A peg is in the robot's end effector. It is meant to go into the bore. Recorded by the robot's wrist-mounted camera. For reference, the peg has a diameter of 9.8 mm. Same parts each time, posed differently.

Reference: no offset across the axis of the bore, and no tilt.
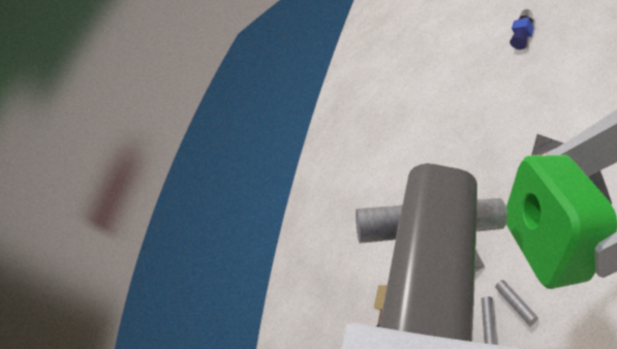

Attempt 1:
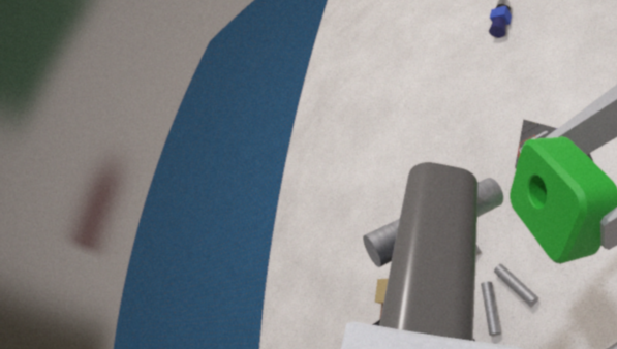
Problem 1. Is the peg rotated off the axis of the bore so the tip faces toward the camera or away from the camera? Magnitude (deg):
8° away
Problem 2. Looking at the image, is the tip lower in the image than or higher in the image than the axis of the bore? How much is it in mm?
2.0 mm higher

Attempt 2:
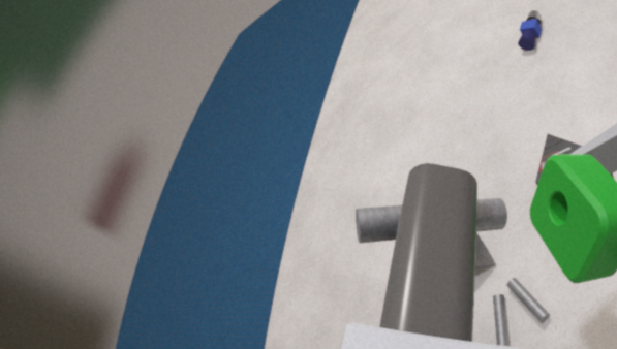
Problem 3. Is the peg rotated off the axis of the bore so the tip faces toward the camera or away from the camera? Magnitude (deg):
0°
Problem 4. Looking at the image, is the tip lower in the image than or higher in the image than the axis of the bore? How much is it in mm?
0.2 mm lower

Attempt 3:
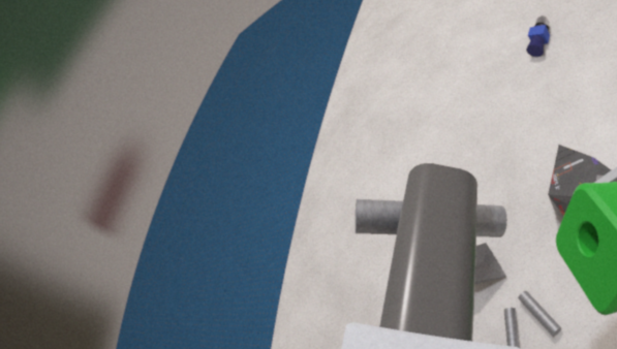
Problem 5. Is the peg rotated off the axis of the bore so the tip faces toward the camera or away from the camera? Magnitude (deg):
3° toward
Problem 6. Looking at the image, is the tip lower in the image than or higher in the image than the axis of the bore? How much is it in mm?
8.6 mm higher

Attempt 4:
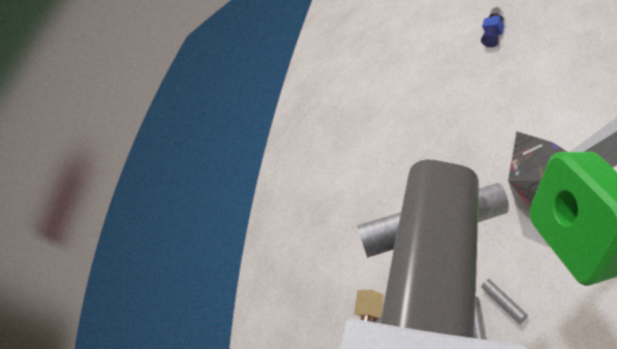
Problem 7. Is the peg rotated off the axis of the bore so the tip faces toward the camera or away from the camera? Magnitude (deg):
13° toward
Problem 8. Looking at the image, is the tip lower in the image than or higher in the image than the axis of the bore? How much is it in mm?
5.4 mm higher

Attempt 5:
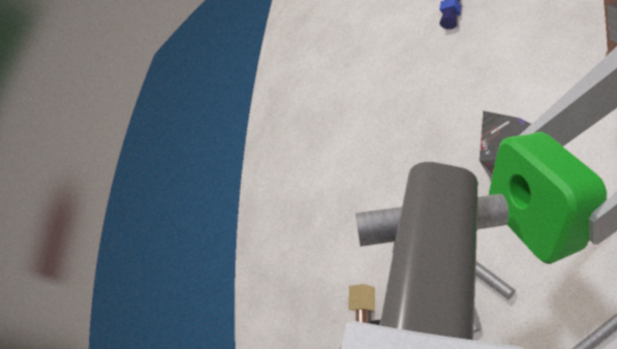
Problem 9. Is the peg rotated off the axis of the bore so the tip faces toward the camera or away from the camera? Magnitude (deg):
13° toward
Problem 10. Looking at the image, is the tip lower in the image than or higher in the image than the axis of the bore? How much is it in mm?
4.0 mm lower

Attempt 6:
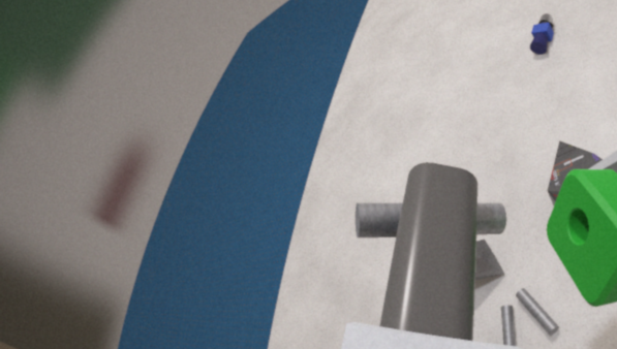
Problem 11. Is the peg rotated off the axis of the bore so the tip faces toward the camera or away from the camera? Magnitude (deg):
2° away
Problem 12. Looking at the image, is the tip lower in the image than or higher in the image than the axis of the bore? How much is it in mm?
4.5 mm higher

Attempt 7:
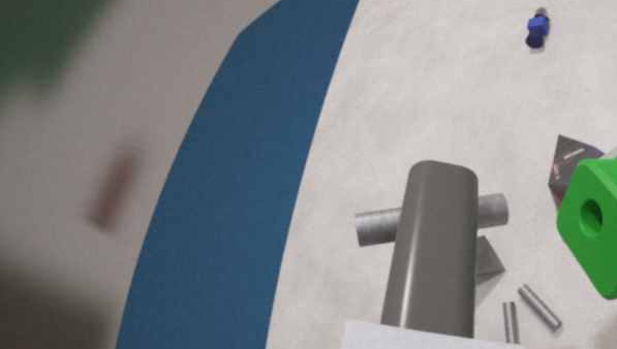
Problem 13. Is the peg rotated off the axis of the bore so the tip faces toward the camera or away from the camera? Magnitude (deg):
10° toward
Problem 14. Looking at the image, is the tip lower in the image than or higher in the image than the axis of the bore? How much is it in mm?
5.1 mm higher
